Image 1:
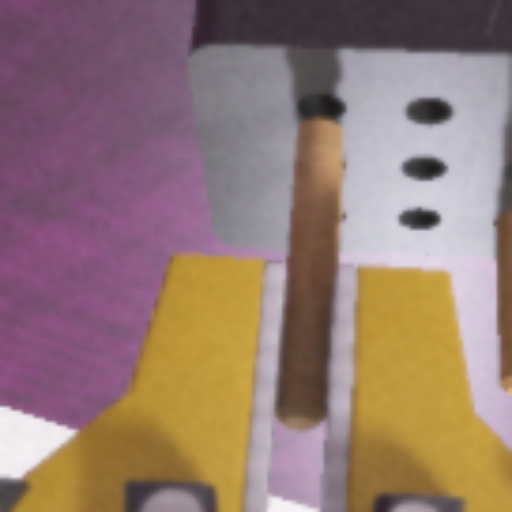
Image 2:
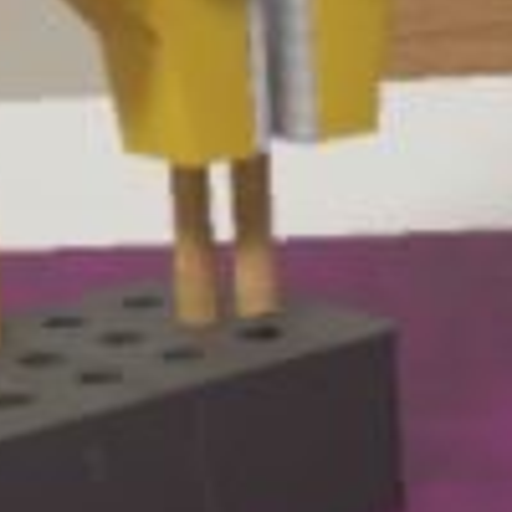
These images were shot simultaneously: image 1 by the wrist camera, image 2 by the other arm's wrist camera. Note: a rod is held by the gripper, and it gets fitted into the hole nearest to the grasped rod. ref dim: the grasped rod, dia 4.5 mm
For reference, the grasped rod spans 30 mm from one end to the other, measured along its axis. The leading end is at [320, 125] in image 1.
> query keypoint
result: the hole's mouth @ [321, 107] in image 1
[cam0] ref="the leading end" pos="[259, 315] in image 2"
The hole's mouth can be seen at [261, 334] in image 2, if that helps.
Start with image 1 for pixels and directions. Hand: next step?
It's lined up and straight, so slide it straight in.
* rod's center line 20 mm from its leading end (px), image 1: [307, 313]
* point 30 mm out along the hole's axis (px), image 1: [302, 399]
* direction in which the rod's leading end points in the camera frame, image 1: [0.03, -0.79, 0.61]
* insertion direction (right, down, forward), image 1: [0.03, -0.79, 0.61]
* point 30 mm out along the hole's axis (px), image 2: [242, 50]
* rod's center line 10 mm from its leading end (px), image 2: [253, 223]
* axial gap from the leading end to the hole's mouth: 2.0 mm
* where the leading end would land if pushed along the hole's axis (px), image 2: [260, 333]
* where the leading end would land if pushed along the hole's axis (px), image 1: [321, 108]
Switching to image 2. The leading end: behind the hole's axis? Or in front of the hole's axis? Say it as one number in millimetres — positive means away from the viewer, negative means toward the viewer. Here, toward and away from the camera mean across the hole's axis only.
+0.1
